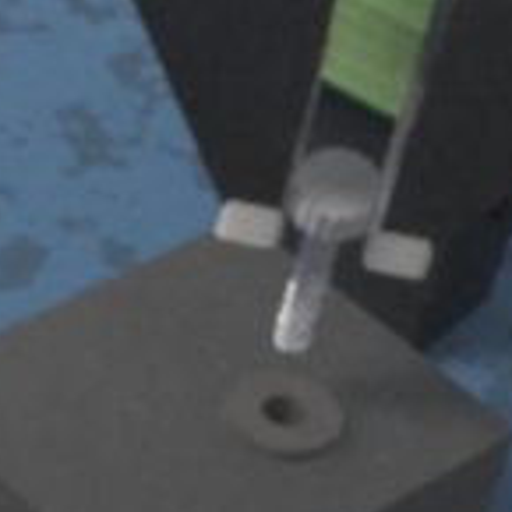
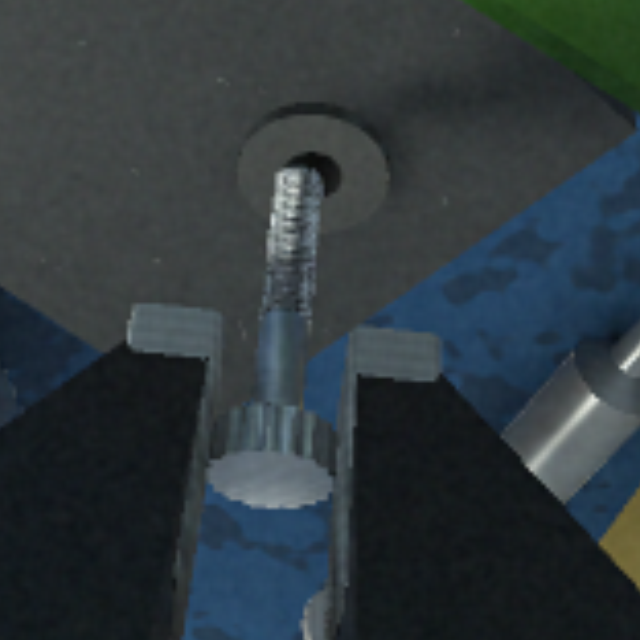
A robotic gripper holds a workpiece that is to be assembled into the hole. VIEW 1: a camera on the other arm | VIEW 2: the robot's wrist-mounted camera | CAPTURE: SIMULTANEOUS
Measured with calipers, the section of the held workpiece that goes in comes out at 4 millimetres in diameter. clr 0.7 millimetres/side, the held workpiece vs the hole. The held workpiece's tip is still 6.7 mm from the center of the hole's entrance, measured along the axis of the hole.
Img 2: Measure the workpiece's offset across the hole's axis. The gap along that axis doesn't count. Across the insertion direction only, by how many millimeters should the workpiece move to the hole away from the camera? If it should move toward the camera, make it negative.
+4.8 mm

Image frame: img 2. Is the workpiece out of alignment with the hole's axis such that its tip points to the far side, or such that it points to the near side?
Near side

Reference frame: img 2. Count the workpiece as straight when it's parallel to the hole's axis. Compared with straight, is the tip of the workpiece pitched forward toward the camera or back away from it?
The tip is pitched forward toward the camera.
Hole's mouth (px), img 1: (284, 410)
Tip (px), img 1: (291, 338)
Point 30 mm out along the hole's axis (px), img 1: (341, 202)
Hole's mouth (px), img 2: (312, 176)
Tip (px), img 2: (299, 179)
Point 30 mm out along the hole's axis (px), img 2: (287, 430)
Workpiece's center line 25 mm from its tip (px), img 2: (273, 448)
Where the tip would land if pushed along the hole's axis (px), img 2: (304, 131)
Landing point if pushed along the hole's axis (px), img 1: (279, 382)

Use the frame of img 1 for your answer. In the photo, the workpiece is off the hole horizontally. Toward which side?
The left side

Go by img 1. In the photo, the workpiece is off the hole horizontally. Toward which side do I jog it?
The right side
